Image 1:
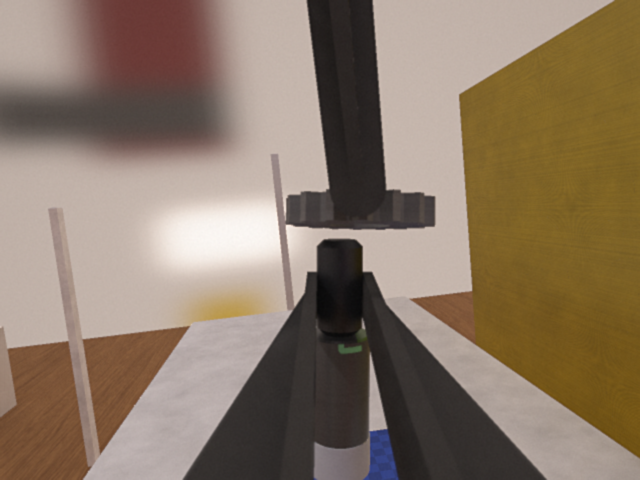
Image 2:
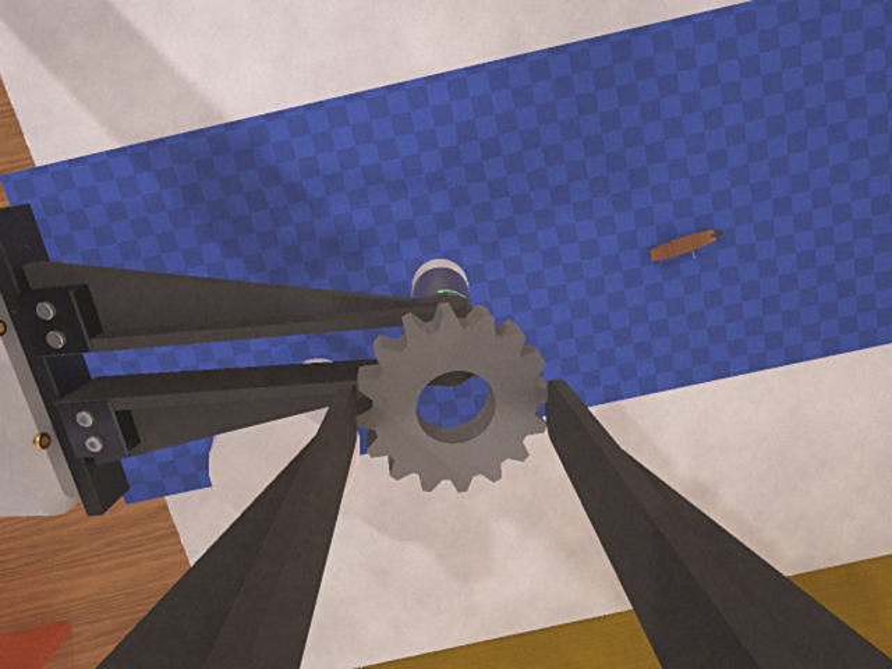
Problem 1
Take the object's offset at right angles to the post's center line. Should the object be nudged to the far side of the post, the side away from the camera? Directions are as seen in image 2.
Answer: No
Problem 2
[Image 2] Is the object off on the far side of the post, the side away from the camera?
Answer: Yes
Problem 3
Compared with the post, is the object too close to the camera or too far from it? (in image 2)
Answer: Too far
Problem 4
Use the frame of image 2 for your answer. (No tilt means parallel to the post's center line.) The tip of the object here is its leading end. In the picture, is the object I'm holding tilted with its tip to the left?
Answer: Yes
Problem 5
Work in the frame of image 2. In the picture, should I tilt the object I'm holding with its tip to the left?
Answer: No
